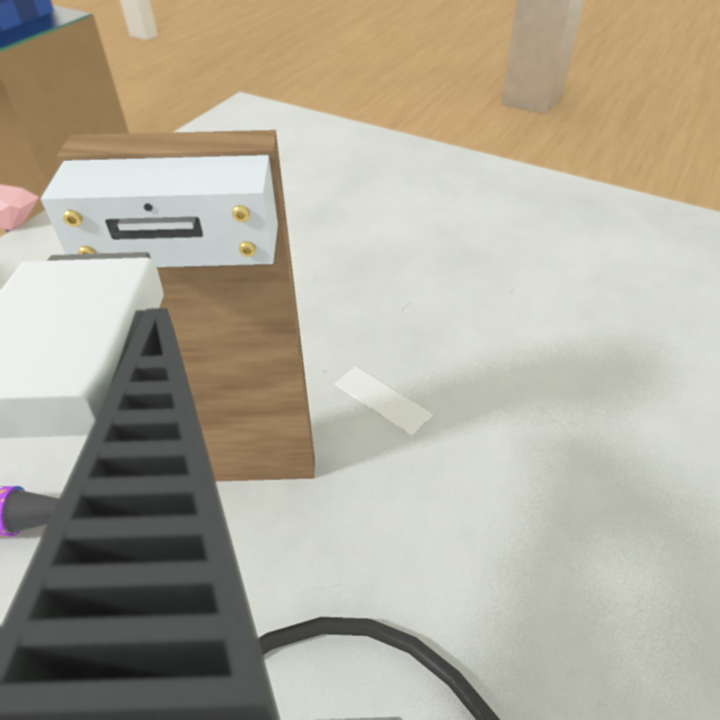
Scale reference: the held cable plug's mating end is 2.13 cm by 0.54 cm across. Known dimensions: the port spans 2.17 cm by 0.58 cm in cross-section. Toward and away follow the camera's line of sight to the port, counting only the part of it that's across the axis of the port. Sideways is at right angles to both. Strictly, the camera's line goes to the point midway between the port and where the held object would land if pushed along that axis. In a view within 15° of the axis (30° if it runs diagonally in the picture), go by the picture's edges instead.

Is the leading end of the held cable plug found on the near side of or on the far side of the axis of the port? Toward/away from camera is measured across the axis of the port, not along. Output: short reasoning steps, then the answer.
Leading end at (103, 263), port at (154, 228)
Gap along the axis ≈ 12.8 mm
Pushed straight in, it lands at (117, 229)
Its miss has a component of 15.5 px to the far side
Scale that way ≈ 3.4 px/mm
Offset = 15.5 / 3.4 = 4.6 mm
=> Far side
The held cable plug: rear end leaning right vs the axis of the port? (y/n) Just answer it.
No
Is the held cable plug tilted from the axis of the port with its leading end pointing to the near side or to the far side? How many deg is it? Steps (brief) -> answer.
Leading end at (103, 263)
30 mm back along its center line: (54, 350)
If it were straight, that would be at (60, 364)
The difference has a component of 10.3 px to the near side
At about 3.52 px/mm, that's 10.3 / 3.52 = 2.9 mm
Its rear end leans asin(2.9 / 30) = 6° that way, so its leading end points to the far side
=> 6° to the far side
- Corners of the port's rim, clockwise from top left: (103, 218), (199, 216), (204, 237), (111, 239)
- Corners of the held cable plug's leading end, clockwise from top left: (49, 254), (149, 251), (155, 272), (57, 275)
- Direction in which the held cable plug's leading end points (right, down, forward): [-0.03, -0.64, 0.77]
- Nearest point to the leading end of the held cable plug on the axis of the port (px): (142, 262)
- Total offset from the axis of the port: 8.6 mm
